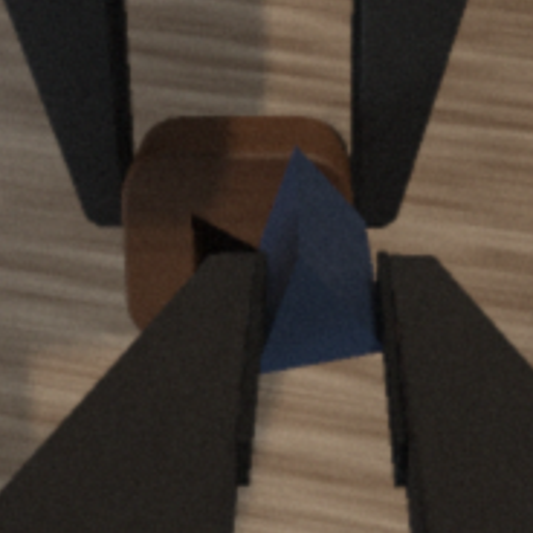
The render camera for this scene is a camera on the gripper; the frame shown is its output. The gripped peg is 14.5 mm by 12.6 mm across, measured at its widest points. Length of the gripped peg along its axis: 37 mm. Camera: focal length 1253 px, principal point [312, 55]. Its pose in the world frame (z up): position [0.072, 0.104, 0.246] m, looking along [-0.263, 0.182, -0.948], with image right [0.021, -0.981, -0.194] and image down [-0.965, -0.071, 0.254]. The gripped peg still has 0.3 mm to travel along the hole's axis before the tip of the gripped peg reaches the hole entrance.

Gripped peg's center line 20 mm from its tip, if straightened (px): [304, 265]
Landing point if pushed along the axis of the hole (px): [307, 201]
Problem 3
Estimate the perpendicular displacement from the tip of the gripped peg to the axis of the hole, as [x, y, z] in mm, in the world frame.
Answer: [-9.4, 10.9, 2.1]
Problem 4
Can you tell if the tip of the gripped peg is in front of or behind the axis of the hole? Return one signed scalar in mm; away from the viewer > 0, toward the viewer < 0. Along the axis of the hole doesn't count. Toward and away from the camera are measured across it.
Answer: -10.4
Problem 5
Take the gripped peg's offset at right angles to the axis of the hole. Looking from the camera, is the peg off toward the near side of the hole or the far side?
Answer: Near side
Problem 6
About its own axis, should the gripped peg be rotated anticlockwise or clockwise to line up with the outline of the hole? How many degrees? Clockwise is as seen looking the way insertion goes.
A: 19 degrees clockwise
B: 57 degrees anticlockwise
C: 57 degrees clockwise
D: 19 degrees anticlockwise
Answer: D
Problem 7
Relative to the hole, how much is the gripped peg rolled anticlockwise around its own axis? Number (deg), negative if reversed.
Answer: -19
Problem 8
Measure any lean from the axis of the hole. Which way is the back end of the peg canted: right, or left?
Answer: It's canted right.
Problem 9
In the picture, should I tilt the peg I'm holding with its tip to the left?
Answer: No
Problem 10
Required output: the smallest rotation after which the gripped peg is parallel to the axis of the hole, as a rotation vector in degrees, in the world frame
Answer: [-2, -1, 0]
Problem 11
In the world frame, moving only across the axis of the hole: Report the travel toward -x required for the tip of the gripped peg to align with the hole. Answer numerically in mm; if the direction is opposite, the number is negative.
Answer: 9.4
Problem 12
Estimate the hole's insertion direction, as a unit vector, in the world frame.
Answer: [0.00, 0.19, -0.98]
